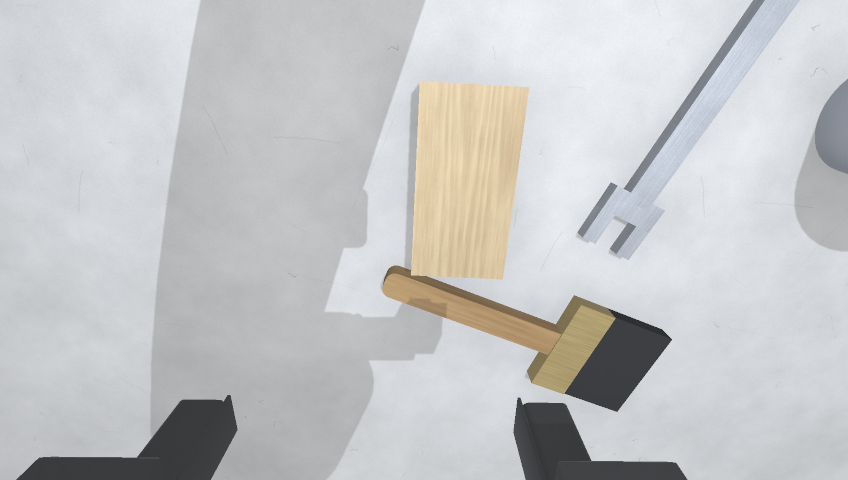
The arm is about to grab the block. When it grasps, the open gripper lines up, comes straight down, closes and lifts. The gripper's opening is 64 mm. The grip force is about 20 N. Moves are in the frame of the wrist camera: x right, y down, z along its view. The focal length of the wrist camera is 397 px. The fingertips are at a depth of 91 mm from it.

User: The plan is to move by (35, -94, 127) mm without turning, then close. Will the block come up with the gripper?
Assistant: Yes
